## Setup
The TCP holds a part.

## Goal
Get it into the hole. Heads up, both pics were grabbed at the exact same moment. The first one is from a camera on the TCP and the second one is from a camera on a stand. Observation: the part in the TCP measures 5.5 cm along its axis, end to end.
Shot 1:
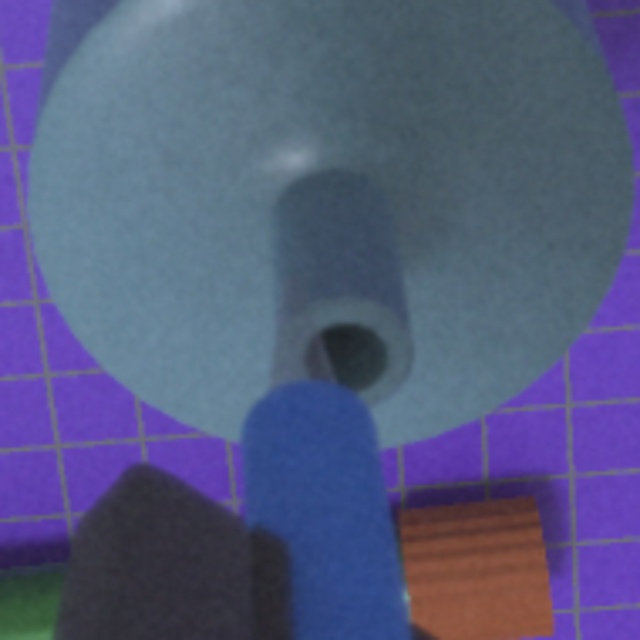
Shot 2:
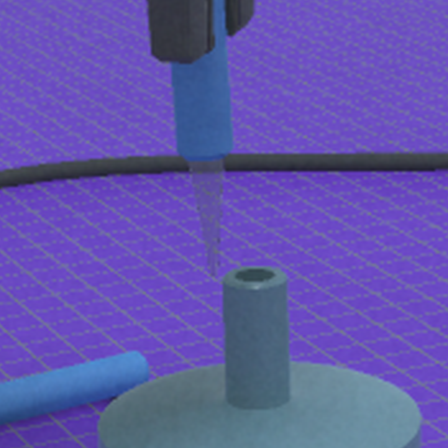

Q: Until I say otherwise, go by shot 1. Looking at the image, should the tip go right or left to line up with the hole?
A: right
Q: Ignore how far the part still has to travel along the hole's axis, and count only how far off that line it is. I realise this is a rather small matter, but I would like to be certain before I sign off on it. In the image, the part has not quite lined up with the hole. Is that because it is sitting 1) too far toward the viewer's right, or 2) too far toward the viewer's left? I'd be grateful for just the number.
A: 2
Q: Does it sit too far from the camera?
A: No.
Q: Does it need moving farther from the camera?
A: Yes.
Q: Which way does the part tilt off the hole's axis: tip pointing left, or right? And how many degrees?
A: left, 1.6°
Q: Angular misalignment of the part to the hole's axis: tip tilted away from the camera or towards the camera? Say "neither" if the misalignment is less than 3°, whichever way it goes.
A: neither
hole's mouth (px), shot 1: (345, 358)
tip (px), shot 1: (290, 282)
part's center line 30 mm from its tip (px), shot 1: (324, 569)
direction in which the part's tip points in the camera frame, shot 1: [-0.02, -0.39, 0.92]
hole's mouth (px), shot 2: (254, 275)
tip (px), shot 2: (214, 275)
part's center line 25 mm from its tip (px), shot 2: (201, 97)
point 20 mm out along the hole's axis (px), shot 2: (250, 135)
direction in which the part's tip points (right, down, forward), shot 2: [0.07, 0.99, 0.10]
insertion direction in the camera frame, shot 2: [0.03, 0.99, 0.12]
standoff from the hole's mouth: 2.2 mm
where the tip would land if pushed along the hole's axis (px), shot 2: (214, 290)
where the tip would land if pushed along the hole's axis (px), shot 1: (289, 265)
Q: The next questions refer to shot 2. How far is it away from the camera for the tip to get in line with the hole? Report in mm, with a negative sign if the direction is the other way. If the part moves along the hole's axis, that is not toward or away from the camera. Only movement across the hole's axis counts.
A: 6.0
